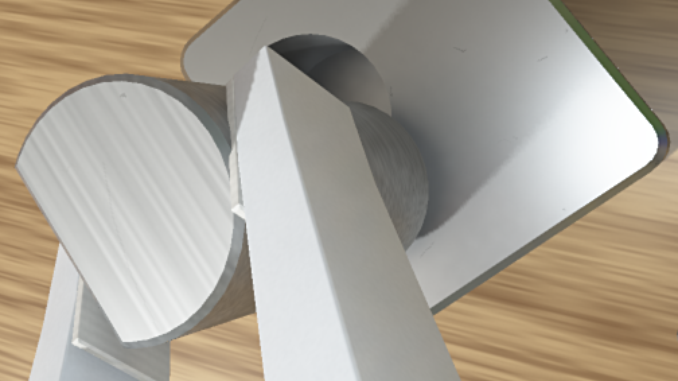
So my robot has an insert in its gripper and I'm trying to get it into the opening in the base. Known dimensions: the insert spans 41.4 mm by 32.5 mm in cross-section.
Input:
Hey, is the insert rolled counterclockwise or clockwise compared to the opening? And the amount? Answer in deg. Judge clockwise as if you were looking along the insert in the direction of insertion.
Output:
0°
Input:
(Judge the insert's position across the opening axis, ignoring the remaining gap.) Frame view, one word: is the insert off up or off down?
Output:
down
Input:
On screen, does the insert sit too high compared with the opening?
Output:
No
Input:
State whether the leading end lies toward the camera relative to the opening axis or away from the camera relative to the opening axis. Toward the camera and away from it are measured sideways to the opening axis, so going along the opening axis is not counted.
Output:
toward
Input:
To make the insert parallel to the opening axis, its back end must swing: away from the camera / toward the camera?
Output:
toward
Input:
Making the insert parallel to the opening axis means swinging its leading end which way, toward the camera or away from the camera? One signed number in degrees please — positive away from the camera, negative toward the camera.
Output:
3
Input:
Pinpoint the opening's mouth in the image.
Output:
[305, 120]
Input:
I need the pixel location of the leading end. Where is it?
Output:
[340, 189]
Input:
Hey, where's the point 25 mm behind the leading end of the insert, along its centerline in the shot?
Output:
[301, 193]
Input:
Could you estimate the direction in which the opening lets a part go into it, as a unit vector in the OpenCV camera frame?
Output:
[0.45, -0.03, 0.89]
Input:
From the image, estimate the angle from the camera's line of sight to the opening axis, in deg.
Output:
18°
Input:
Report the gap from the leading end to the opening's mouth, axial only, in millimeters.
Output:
11.2 mm
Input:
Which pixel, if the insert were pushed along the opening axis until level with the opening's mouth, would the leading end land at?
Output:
[354, 187]
